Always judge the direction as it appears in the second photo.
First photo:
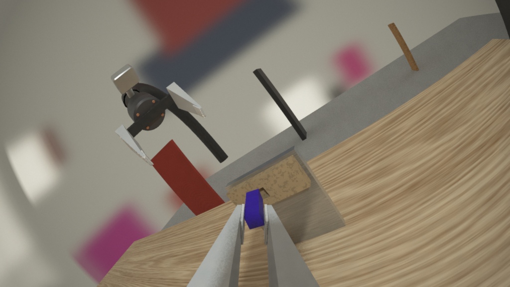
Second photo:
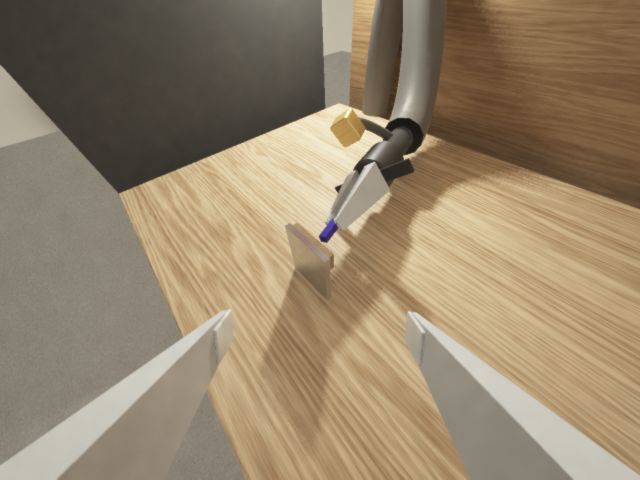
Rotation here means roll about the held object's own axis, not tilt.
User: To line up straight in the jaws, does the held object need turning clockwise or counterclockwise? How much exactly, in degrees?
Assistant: 21° counterclockwise
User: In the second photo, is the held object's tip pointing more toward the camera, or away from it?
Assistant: toward
